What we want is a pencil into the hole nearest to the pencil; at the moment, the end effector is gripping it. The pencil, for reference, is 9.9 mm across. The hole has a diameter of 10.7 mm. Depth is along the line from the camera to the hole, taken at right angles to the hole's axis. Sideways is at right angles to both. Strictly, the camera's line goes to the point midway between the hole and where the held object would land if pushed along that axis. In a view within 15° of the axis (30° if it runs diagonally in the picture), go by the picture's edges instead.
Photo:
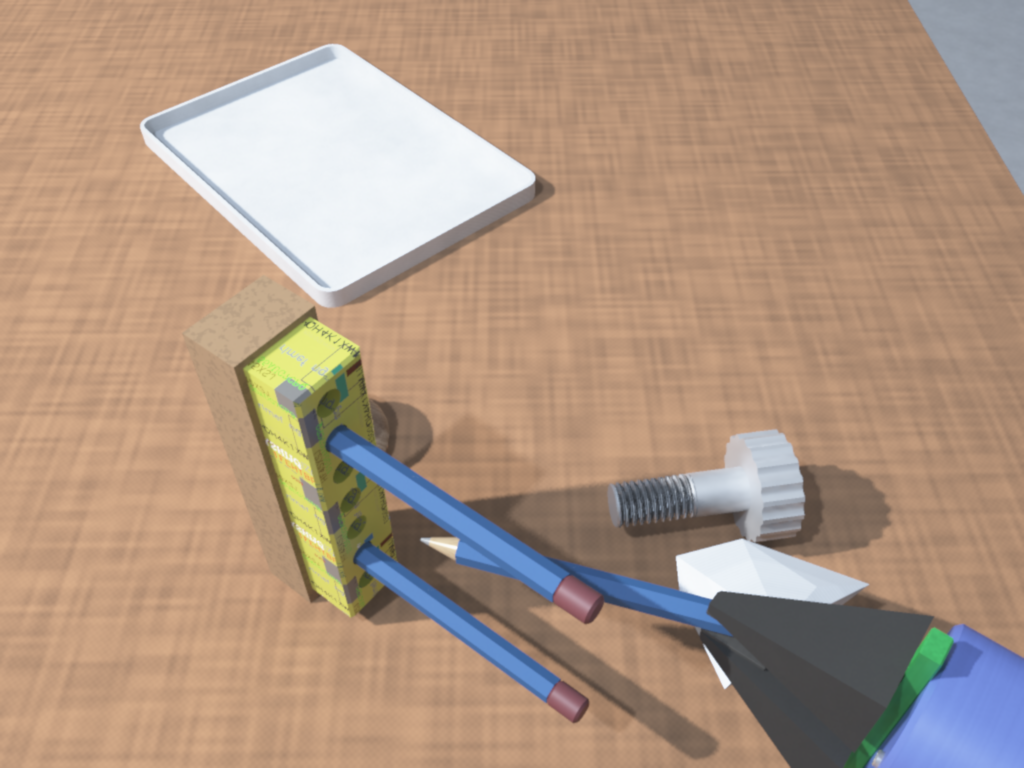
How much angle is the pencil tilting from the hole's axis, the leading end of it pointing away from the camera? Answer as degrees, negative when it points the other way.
-4

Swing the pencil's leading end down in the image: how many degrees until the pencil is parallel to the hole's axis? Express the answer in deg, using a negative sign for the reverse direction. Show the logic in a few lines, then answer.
Leading end at [421, 539]
50 mm back along its center line: [557, 574]
If it were straight, that would be at [535, 618]
The difference has a component of 49.0 px up in the image
At about 3.04 px/mm, that's 49.0 / 3.04 = 16.1 mm
Its back end leans asin(16.1 / 50) = 19° that way, so its leading end points down in the image
Answer: -19

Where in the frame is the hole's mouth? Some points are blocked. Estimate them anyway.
[350, 500]

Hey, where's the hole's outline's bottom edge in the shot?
[341, 512]

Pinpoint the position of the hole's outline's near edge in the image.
[344, 496]

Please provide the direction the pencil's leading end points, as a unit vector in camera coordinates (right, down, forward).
[-0.95, -0.20, 0.26]

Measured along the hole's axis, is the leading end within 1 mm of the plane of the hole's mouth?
no

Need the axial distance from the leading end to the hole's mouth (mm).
32.1

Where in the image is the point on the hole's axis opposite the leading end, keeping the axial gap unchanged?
[416, 546]

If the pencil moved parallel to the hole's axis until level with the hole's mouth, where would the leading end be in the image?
[354, 493]
